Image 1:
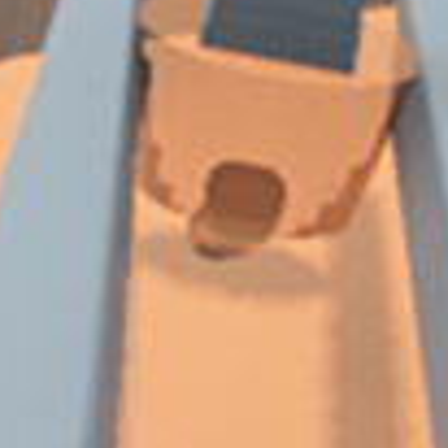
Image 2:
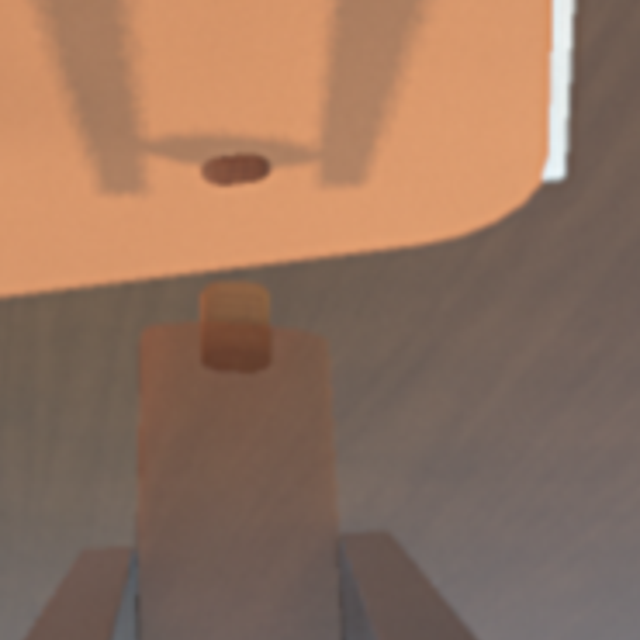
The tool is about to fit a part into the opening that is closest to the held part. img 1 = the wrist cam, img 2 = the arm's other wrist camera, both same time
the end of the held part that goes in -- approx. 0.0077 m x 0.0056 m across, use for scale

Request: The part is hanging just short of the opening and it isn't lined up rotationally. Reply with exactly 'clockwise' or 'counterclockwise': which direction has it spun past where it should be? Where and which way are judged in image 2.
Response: clockwise
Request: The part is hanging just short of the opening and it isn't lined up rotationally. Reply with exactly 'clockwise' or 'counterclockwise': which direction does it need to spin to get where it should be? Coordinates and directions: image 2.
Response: counterclockwise
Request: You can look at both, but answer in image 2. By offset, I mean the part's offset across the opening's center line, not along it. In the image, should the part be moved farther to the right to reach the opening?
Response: Yes
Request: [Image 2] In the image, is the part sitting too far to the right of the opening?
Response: No
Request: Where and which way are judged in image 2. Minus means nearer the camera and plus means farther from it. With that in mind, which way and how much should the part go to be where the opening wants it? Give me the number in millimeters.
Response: +4.5 mm
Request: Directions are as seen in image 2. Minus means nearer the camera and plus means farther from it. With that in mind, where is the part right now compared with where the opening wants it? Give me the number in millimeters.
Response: -4.5 mm
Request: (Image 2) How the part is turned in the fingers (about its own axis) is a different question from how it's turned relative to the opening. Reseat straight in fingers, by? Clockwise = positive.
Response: -9.7°
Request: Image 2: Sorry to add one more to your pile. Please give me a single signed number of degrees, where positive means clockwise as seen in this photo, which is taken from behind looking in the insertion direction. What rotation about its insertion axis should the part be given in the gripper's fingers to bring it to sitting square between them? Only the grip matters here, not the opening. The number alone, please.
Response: -9.7
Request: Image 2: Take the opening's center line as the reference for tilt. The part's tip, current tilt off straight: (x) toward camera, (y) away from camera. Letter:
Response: y
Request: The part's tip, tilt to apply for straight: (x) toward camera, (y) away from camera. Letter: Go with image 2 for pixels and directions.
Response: x
